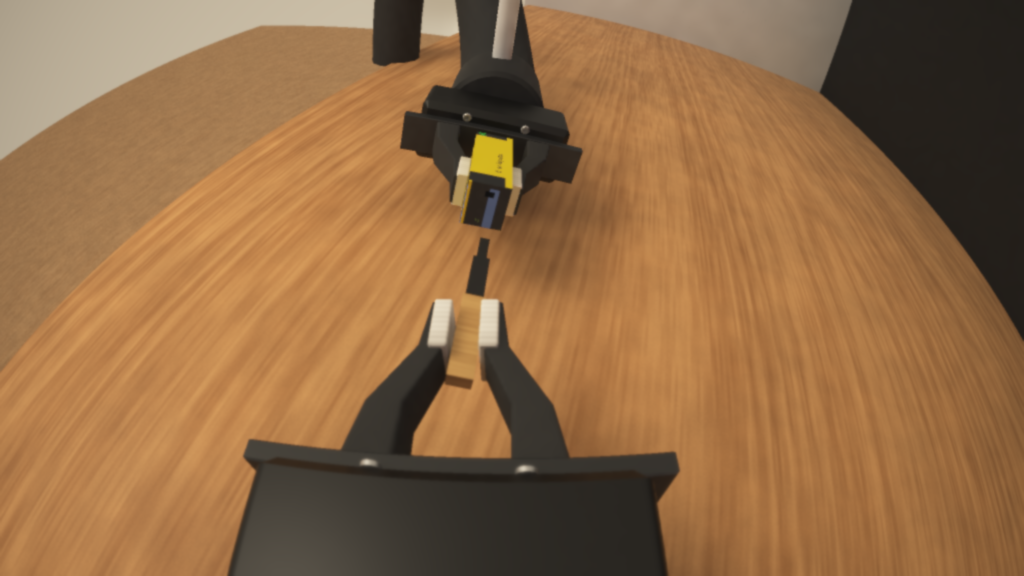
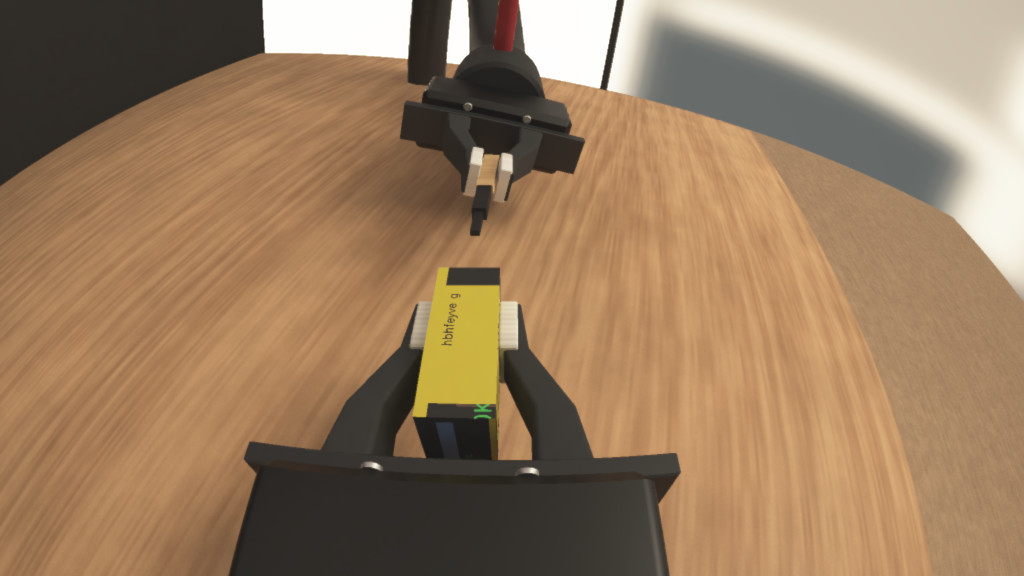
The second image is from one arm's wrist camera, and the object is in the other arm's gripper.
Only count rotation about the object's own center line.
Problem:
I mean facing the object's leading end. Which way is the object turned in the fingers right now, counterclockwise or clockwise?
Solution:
Counterclockwise

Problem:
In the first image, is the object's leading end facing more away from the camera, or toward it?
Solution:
Away
